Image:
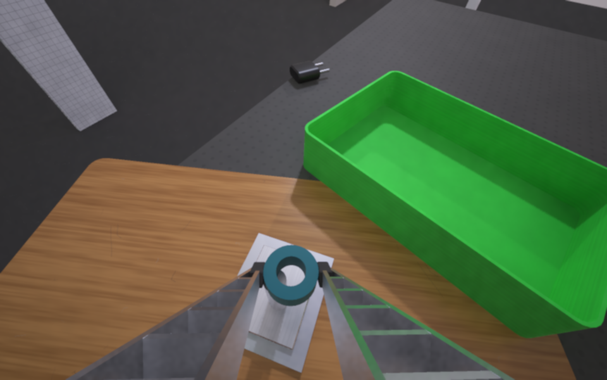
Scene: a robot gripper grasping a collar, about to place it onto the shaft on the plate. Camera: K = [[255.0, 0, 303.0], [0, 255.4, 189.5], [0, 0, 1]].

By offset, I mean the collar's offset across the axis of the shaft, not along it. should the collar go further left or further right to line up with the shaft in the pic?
further left
